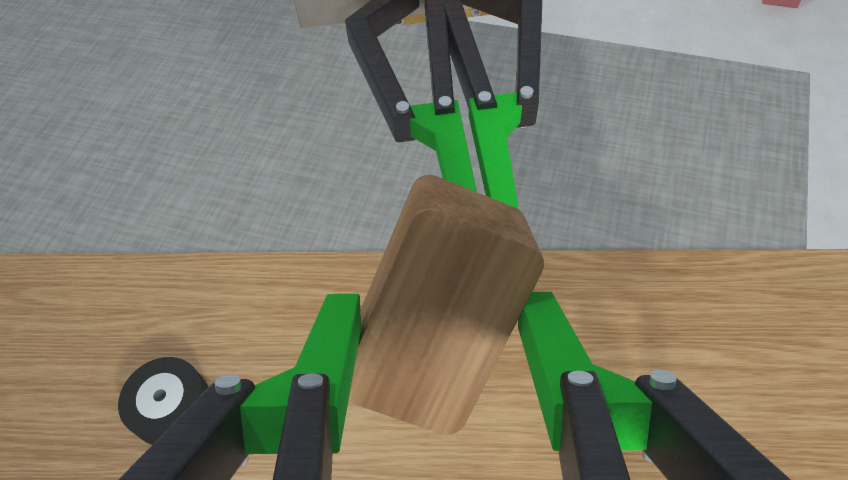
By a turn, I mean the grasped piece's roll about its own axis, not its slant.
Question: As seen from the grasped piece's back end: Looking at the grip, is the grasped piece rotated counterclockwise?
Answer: no
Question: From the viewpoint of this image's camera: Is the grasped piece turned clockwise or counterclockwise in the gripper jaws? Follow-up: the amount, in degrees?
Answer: clockwise, 22.8°
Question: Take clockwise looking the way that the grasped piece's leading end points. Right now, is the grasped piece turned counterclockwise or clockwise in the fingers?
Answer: clockwise
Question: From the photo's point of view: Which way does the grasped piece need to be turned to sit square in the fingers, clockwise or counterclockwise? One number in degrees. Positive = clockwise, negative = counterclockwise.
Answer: -22.8
